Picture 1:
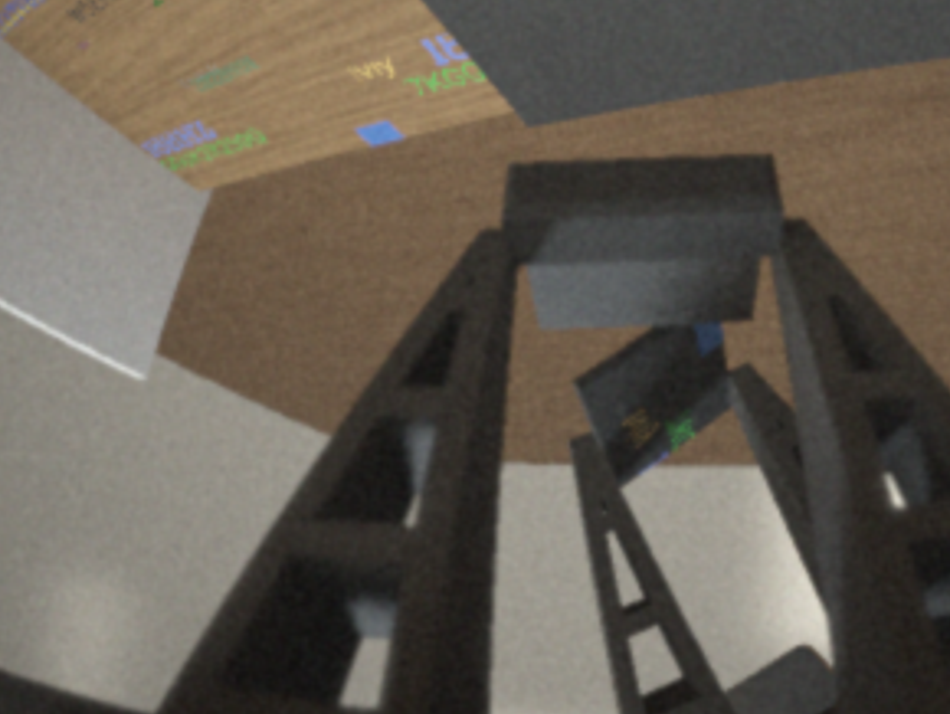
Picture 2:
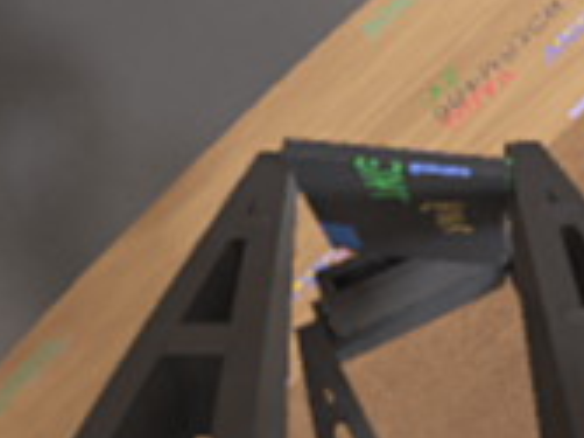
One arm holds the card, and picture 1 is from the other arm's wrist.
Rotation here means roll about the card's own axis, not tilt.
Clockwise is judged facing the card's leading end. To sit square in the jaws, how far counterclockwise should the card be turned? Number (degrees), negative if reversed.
-10
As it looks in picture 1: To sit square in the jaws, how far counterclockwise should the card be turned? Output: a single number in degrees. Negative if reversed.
-10
